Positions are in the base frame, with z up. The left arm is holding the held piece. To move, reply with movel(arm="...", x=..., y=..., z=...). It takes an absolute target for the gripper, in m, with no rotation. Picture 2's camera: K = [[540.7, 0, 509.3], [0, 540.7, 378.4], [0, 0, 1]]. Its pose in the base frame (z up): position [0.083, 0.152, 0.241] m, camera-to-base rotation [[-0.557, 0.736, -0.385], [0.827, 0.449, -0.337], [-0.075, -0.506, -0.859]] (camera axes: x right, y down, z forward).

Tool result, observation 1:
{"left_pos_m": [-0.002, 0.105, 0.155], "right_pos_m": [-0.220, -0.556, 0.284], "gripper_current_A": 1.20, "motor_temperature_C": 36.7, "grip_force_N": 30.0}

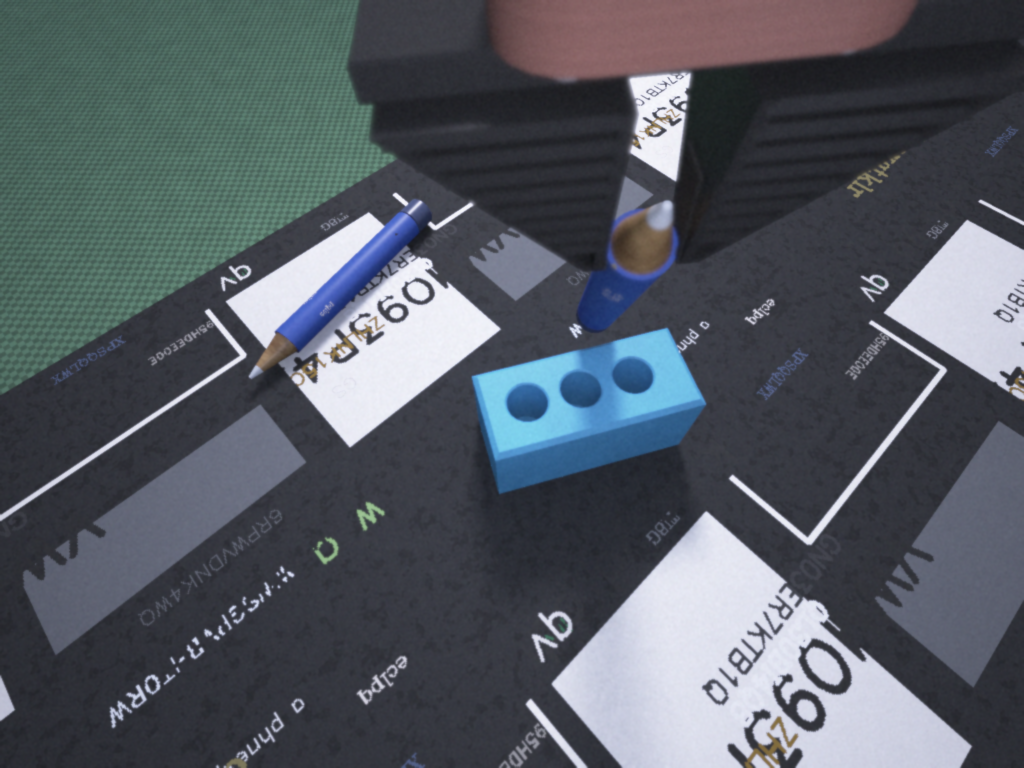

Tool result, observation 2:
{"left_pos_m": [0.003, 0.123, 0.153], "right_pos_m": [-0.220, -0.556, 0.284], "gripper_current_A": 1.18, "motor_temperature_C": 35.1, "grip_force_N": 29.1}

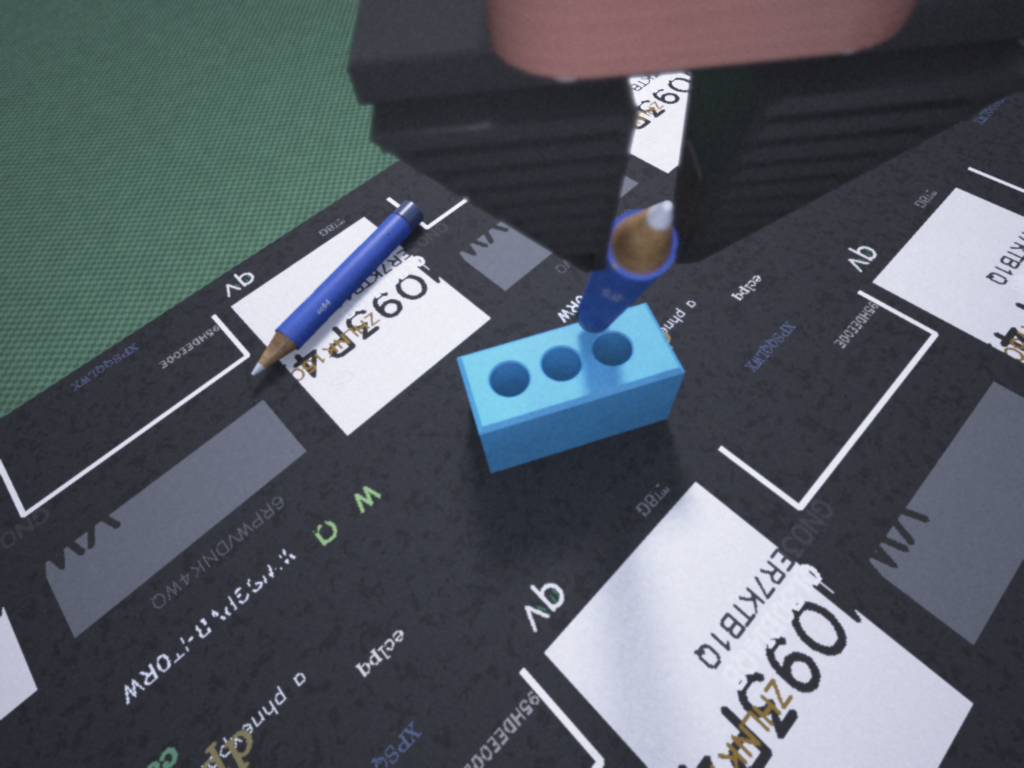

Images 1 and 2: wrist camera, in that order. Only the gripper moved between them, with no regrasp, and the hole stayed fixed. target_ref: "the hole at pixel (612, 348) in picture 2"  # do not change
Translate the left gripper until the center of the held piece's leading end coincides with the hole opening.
movel(arm="left", x=0.010, y=0.135, z=0.148)
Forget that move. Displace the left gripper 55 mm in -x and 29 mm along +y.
movel(arm="left", x=-0.052, y=0.152, z=0.153)
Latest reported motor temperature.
35.1 C
